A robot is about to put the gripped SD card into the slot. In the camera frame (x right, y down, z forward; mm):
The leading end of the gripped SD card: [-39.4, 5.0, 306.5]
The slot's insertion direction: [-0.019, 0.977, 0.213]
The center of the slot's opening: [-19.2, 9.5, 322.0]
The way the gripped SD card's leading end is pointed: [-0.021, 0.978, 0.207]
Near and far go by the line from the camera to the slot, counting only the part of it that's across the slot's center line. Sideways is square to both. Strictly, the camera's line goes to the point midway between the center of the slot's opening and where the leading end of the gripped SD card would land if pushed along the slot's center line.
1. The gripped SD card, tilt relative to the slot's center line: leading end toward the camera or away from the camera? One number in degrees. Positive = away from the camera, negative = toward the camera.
0
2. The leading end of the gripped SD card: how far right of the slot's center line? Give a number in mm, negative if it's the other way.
-21.5
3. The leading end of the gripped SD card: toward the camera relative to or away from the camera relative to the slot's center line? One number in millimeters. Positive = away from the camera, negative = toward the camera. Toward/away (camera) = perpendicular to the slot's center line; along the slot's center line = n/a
-12.3
